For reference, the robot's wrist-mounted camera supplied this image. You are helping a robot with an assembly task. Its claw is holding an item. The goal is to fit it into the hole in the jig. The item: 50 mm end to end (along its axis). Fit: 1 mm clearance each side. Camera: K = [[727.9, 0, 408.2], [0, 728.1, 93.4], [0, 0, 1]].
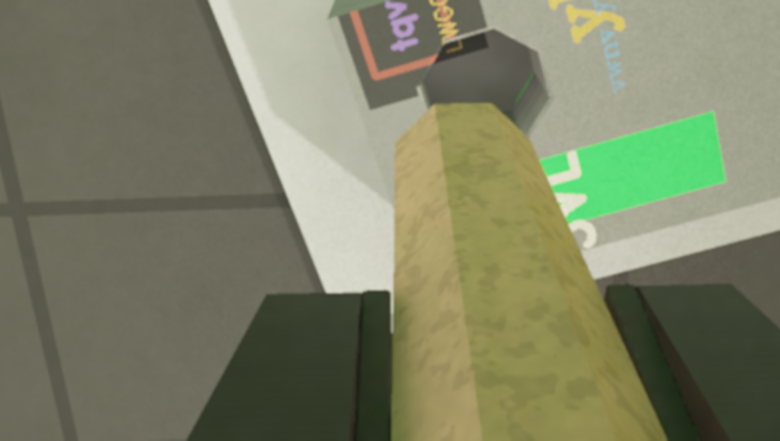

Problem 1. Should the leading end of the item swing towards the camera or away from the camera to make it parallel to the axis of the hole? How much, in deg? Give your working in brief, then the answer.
If it were straight, the item would be seen about 25° from end-on
It's seen about 25° from end-on
Its back end leans 25 - 25 = 0°
Answer: 0 deg
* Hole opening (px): [485, 93]
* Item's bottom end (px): [462, 166]
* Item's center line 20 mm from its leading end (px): [484, 276]
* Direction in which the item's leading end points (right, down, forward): [-0.01, -0.32, 0.95]
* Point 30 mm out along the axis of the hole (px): [524, 203]
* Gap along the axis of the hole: 20.9 mm
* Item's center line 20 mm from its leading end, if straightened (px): [485, 279]
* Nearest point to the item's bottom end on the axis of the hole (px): [509, 160]
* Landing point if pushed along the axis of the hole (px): [448, 97]
